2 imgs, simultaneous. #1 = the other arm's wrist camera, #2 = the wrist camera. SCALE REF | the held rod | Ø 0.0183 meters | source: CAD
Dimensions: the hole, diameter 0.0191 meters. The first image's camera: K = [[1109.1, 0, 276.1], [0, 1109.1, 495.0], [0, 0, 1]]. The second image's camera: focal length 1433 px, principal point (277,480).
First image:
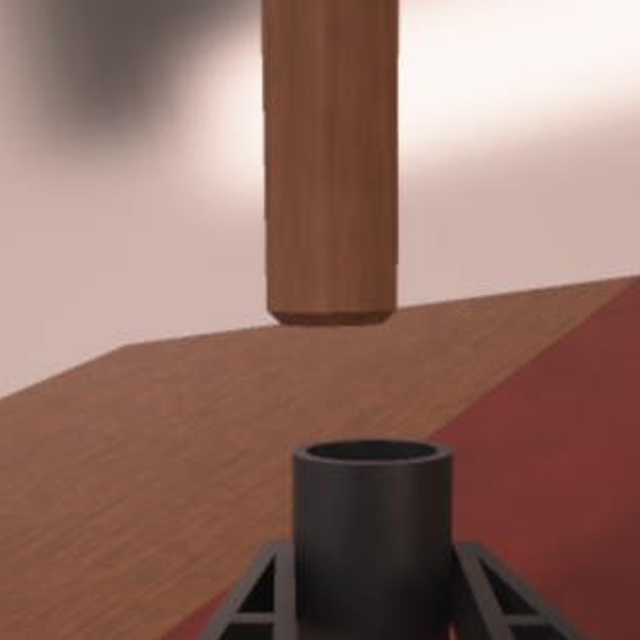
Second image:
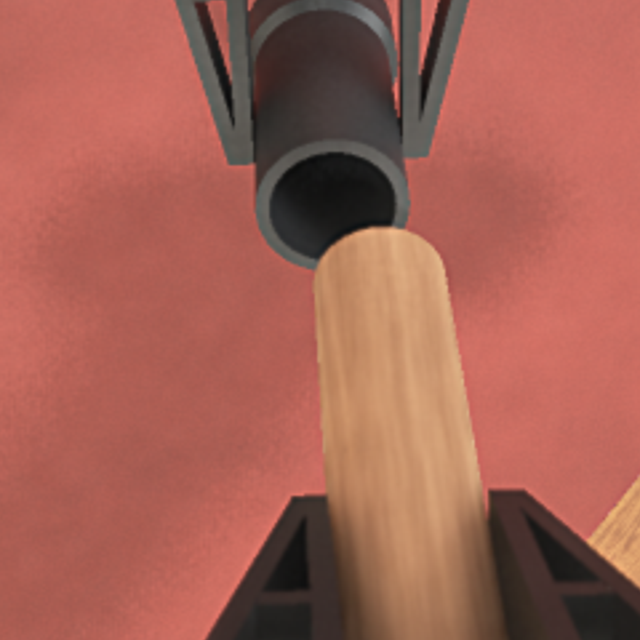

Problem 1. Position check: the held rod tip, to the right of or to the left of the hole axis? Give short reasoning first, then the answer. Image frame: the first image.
Leading end at (332,323), hole at (371,450)
Gap along the axis ≈ 18.1 mm
Pushed straight in, it lands at (332,451)
Its miss has a component of 38.8 px to the left
Scale that way ≈ 6.97 px/mm
Offset = 38.8 / 6.97 = 5.6 mm
=> Left

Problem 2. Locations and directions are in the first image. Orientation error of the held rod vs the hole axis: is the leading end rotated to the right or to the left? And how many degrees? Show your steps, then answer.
Leading end at (332,323)
30 mm back along its center line: (330,99)
If it were straight, that would be at (330,99)
The difference has a component of 0.0 px to the left
At about 7.43 px/mm, that's 0.0 / 7.43 = 0.0 mm
Its tail end leans asin(0.0 / 30) = 0° that way
=> 0°

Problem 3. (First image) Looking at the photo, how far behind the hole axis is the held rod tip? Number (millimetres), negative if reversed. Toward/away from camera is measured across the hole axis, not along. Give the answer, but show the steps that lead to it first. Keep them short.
The first image: leading end at (332,323), hole at (371,450)
The second image: leading end at (378,274), hole at (332,208)
Let g be the gap along the axis, d the offset away from the first image's camera, and s the offset to the right in the first image
s ≈ -5.6 mm
In the first image it looks 17.7 mm out along the axis: 0.99 g + 0.16 d = 17.7
In the second image it looks 9.7 mm out along the axis: 0.55 g + 0.83 d - 0.09 s = 9.7
Solving: g = 18.0 mm, d = -0.9 mm
=> -0.9
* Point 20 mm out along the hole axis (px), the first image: (371,309)
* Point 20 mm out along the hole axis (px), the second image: (339,287)
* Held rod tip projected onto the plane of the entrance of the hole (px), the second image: (370,202)

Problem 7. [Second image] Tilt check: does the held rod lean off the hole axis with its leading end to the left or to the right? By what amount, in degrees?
0°

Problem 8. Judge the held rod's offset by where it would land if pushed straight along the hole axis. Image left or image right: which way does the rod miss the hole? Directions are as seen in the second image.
Image right

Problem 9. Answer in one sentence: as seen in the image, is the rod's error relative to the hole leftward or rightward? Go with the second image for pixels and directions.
Its error is rightward.
